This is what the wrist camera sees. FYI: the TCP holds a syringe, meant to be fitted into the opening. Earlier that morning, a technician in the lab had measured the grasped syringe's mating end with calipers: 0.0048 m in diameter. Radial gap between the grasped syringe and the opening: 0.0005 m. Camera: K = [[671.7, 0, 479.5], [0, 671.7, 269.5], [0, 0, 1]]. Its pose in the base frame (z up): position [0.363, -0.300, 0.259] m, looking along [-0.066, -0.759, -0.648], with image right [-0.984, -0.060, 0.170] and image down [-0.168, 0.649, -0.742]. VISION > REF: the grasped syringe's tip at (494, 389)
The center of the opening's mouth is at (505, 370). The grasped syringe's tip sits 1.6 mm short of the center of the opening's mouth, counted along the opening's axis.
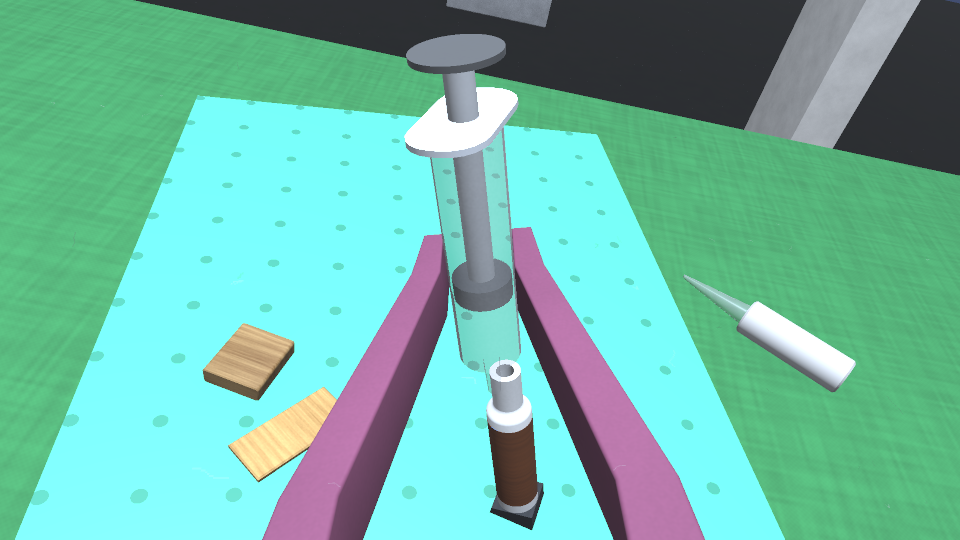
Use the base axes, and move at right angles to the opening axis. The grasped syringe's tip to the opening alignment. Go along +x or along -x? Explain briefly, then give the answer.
Move right ≈ 3.7 mm, along [-0.96, -0.12, 0.26]
Move farther from the camera ≈ 9.1 mm, along [0.10, -0.99, -0.11]
x: 3.7 × -0.96 + 9.1 × 0.1 = -2.6 mm
Final answer: -x
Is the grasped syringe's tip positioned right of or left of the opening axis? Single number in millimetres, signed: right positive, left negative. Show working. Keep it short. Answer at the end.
Leading end at (494, 389), opening at (505, 370)
Gap along the axis ≈ 1.6 mm
Pushed straight in, it lands at (495, 393)
Its miss has a component of 12.2 px left
Scale that way ≈ 3.29 px/mm
Offset = 12.2 / 3.29 = 3.7 mm
Final answer: -3.7
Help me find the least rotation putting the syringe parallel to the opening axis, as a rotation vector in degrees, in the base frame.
[0, 0, 0]
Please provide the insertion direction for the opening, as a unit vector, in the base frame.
[-0.27, 0.08, -0.96]
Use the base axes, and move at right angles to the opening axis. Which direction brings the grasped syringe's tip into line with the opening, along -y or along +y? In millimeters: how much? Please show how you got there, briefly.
Move right ≈ 3.7 mm, along [-0.96, -0.12, 0.26]
Move farther from the camera ≈ 9.1 mm, along [0.10, -0.99, -0.11]
y: 3.7 × -0.12 + 9.1 × -0.99 = -9.5 mm
Final answer: 9.5 mm -y
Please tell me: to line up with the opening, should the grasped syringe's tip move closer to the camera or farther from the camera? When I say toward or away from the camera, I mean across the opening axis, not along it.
farther
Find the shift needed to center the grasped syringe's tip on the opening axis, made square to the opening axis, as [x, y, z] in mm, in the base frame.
[-2.7, -9.4, 0.0]
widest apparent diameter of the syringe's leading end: 13 px
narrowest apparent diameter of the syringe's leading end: 9 px
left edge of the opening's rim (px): (495, 371)
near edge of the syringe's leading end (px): (495, 394)
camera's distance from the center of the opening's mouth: 21.1 cm
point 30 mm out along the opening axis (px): (497, 294)
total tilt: 0 degrees
